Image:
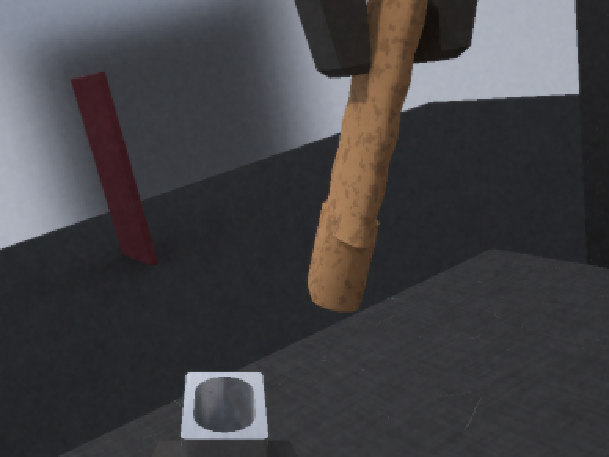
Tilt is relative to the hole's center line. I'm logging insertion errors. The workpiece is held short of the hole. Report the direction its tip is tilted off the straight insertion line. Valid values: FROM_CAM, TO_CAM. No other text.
TO_CAM
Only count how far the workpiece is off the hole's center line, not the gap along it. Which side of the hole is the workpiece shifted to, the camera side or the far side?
The far side, 13.0 mm.
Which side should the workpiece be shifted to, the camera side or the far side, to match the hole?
The camera side, 13.0 mm.
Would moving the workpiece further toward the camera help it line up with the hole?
Yes
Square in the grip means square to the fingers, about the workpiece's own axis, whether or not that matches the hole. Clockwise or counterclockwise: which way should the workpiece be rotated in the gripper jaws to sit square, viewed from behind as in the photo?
Counterclockwise
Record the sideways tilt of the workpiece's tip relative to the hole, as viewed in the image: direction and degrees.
Left, 8°
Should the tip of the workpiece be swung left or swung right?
It should be swung right.
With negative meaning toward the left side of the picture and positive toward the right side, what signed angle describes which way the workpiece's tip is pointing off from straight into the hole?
-8°
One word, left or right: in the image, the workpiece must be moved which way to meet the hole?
left
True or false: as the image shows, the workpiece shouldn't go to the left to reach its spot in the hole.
False
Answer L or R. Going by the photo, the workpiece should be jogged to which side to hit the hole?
L
